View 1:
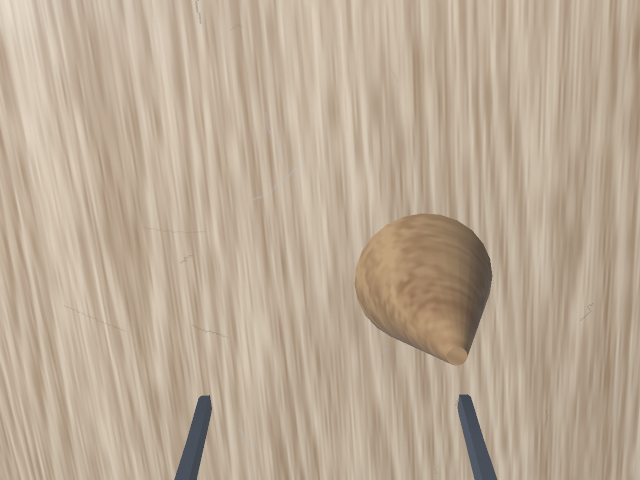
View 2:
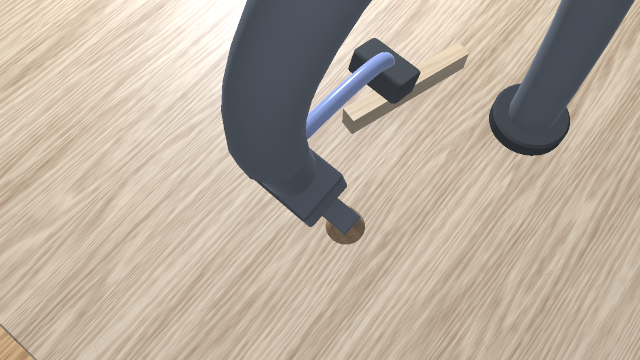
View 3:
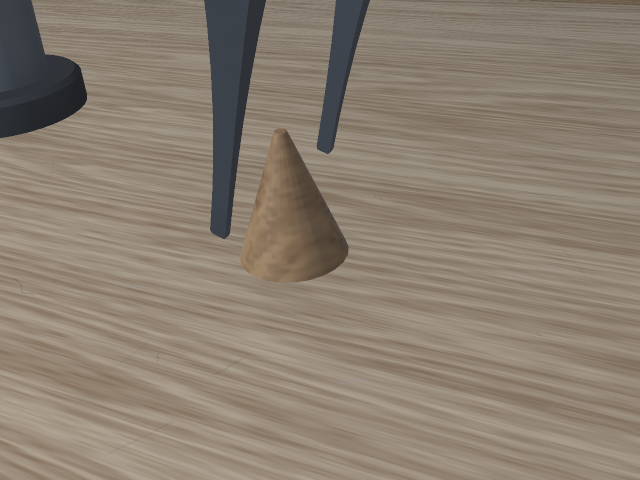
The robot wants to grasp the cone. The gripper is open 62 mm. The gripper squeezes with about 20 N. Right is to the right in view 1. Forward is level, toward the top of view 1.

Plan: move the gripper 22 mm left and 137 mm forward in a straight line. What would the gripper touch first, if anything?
The cone
